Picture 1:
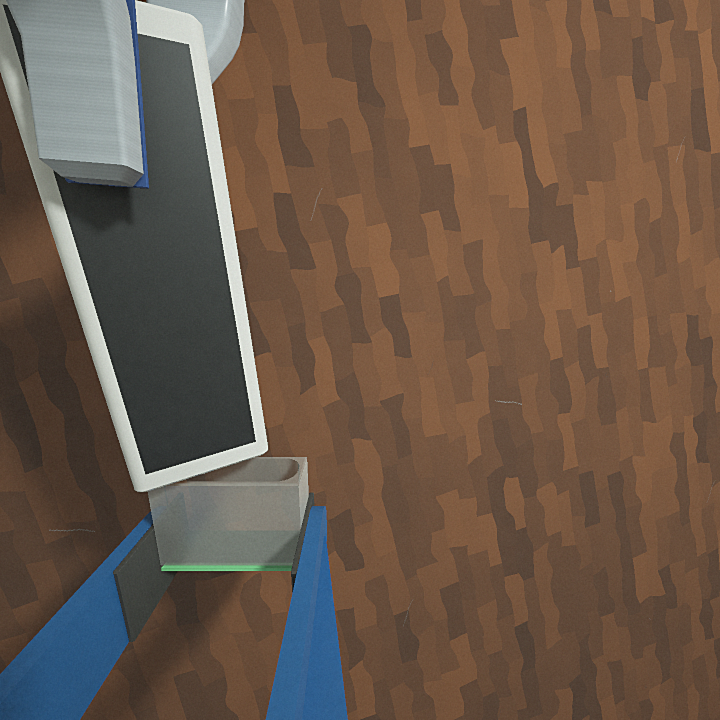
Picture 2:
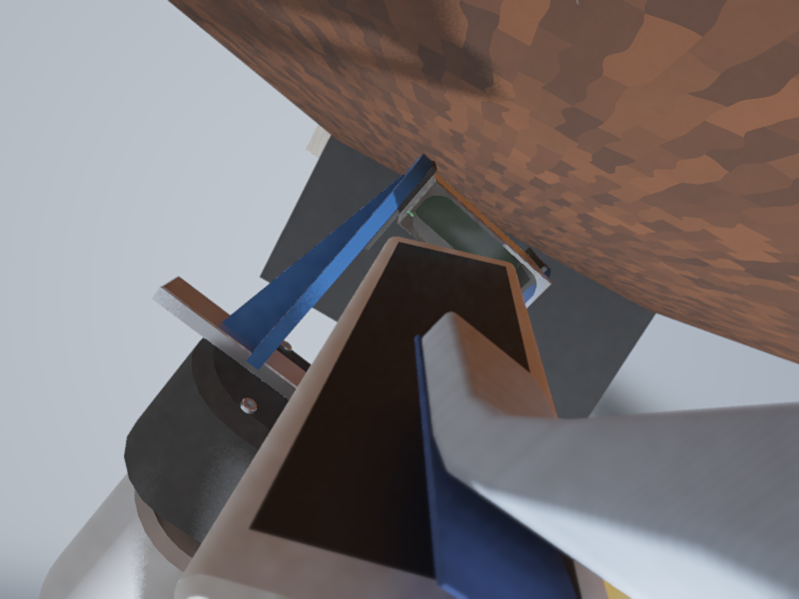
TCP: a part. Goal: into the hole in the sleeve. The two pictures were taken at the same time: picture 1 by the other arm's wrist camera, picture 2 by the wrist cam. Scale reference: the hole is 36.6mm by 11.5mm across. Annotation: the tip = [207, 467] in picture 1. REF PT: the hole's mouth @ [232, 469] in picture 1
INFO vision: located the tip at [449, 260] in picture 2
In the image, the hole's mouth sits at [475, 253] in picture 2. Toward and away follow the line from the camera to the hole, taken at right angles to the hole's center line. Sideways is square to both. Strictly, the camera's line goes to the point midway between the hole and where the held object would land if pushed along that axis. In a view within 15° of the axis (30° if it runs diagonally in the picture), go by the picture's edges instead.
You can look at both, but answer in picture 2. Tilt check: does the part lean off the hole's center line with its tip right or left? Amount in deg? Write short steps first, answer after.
Tip at [449, 260]
50 mm back along its center line: [436, 359]
If it were straight, that would be at [467, 350]
The difference has a component of 32.4 px left
At about 6.86 px/mm, that's 32.4 / 6.86 = 4.7 mm
Its tail end leans asin(4.7 / 50) = 5° that way, so its tip points right
Answer: 5° right

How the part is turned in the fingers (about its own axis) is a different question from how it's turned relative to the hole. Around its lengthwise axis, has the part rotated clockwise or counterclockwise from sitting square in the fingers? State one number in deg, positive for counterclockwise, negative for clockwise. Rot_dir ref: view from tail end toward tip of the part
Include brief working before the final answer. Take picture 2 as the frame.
Across its tip, its midline runs from [389, 246] to [510, 275]
Square in the fingers, that would run from [402, 220] to [494, 300]
So it's rolled about 29° counterclockwise
Answer: 29

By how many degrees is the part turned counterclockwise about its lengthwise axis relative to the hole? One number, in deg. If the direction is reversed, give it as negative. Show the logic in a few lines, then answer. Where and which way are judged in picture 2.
Across its tip, its midline runs from [389, 246] to [510, 275]
Matched to the hole, that would run from [402, 220] to [494, 300]
So it's rolled about 29° counterclockwise
Answer: 29
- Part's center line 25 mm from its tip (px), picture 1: [186, 377]
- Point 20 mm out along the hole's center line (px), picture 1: [225, 401]
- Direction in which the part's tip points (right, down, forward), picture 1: [0.05, 0.95, 0.32]
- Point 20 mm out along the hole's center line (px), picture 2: [485, 277]
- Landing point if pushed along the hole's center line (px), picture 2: [448, 257]
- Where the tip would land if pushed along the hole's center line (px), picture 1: [208, 479]

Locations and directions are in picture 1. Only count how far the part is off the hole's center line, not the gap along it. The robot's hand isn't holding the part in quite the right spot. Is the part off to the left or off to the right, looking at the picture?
It's off to the left.

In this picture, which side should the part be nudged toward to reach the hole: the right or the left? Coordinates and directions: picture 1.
It should be nudged toward the right.

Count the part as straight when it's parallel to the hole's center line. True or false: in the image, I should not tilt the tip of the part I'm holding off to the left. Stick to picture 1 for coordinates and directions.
False

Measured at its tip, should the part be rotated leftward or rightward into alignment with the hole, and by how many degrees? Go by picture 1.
Leftward, 4°
